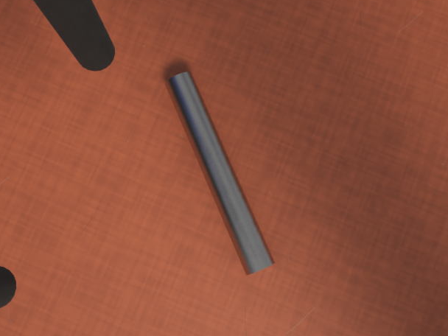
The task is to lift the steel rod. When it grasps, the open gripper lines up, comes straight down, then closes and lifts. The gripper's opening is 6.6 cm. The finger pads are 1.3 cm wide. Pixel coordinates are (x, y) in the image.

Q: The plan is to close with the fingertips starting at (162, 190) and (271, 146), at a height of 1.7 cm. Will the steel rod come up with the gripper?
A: No
